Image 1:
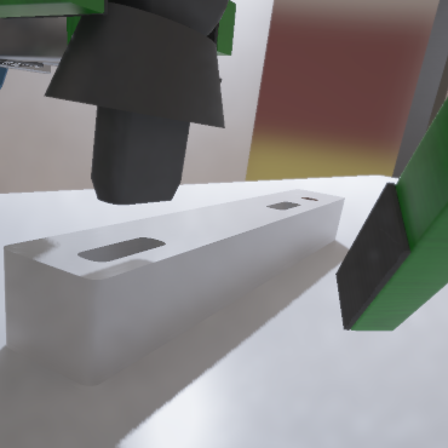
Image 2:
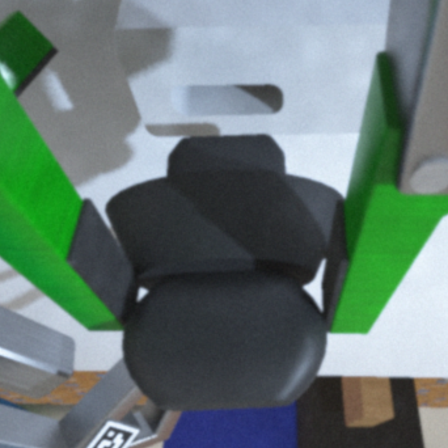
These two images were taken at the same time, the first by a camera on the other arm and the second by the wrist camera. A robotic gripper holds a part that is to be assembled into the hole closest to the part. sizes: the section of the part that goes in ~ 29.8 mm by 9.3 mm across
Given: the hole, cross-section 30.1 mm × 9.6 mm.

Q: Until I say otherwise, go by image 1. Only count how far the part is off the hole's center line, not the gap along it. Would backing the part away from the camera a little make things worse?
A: No
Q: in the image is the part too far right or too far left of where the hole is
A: too far right
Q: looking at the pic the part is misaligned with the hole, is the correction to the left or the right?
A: to the left
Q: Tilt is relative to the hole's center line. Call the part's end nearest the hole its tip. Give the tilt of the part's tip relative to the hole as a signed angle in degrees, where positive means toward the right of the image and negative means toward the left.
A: -3°
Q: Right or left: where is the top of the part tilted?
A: right
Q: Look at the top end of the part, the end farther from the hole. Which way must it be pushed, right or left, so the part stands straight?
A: Left
